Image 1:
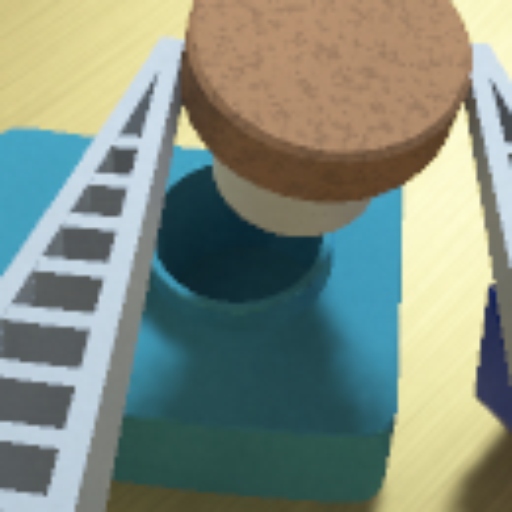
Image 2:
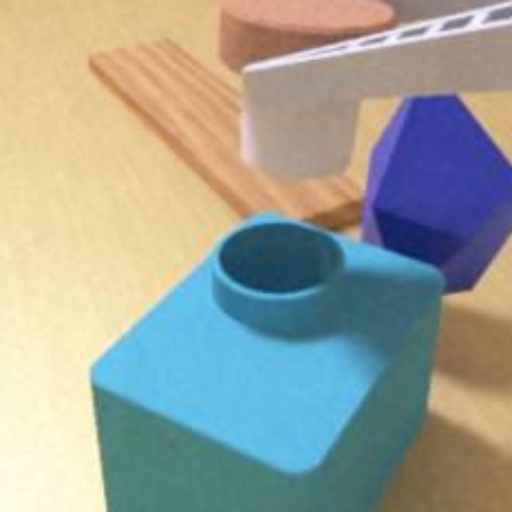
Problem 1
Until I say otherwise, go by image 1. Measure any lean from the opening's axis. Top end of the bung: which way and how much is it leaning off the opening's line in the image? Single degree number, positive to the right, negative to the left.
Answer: 8°

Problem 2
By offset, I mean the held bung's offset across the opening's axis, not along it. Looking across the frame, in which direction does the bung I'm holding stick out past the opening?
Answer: To the right.

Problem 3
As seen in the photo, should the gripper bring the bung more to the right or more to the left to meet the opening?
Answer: It should bring it more to the left.

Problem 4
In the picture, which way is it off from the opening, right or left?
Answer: right
